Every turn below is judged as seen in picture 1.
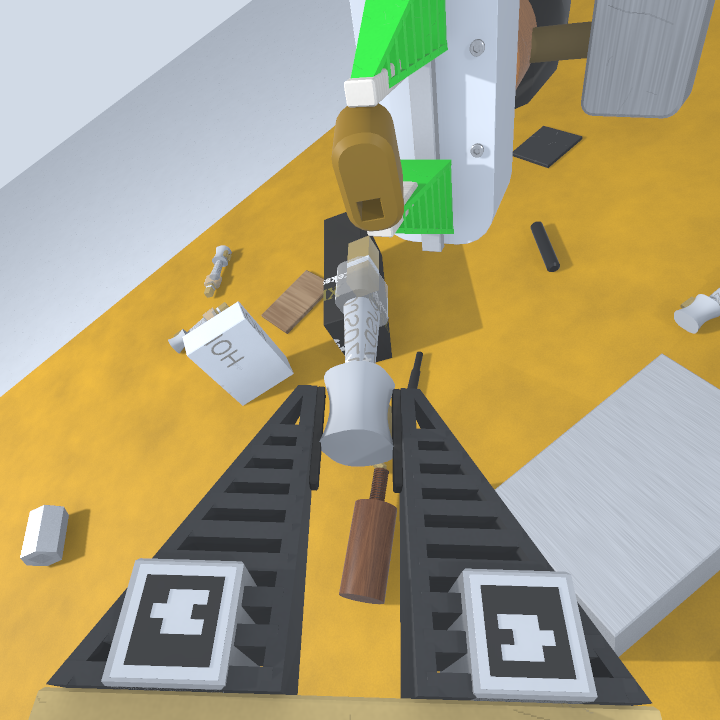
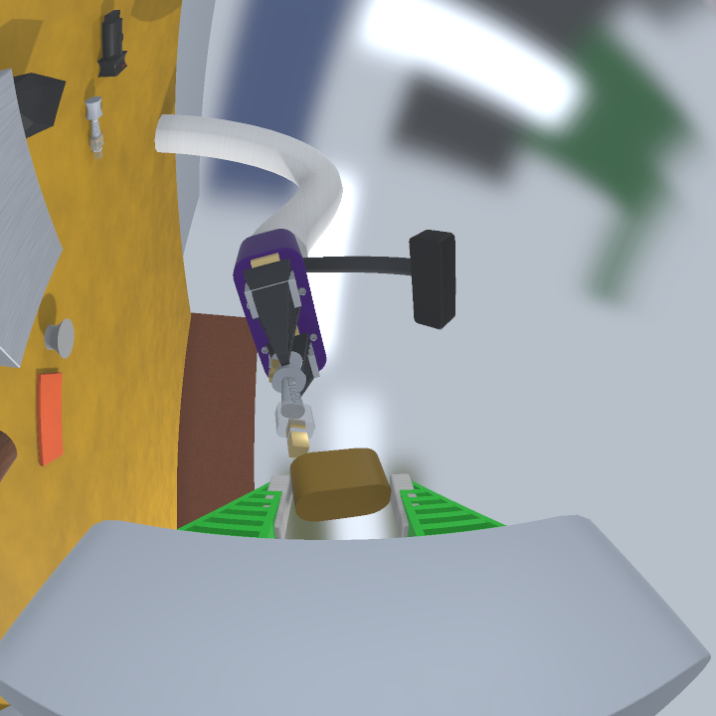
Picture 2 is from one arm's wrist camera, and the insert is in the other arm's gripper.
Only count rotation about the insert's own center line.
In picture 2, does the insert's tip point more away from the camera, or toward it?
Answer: Toward

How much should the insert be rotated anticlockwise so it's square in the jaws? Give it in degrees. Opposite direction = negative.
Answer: -29

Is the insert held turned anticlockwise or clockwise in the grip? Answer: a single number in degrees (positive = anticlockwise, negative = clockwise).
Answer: 29
